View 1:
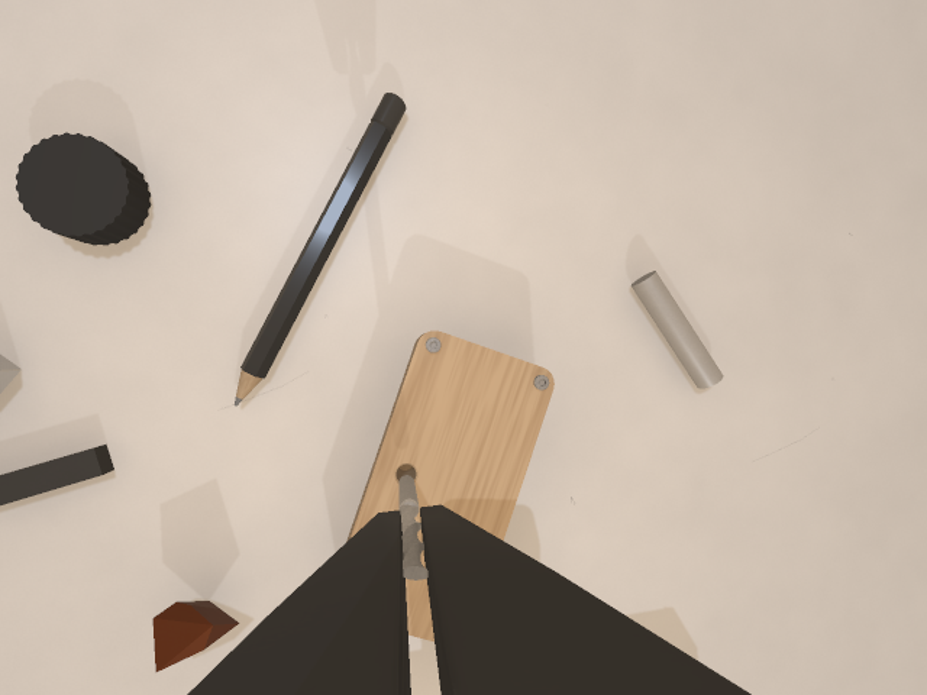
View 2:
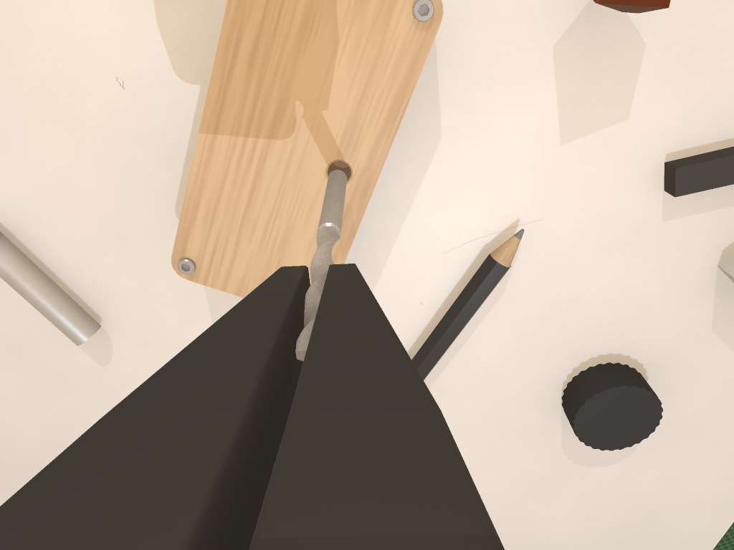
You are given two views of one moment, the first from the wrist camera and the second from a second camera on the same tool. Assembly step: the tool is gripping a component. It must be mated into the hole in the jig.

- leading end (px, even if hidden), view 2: [337, 178]
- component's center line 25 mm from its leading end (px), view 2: [331, 217]
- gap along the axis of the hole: 7.1 mm
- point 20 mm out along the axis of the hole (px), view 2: [334, 195]
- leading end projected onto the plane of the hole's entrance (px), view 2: [339, 171]
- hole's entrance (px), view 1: [406, 474]
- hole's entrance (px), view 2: [339, 173]
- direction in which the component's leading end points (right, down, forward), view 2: [0.01, -0.54, 0.84]
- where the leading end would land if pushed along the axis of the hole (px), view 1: [406, 476]
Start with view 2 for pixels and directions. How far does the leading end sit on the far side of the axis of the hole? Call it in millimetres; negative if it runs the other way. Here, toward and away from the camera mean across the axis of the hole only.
-0.7
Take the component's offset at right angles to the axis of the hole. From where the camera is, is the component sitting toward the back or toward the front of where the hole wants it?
front
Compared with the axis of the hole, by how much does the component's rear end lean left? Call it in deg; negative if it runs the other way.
-1
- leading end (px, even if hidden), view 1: [406, 482]
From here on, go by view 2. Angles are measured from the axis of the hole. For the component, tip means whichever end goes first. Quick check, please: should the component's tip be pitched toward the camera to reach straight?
No
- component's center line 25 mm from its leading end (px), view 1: [408, 501]
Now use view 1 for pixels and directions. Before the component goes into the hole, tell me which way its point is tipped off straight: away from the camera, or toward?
Away
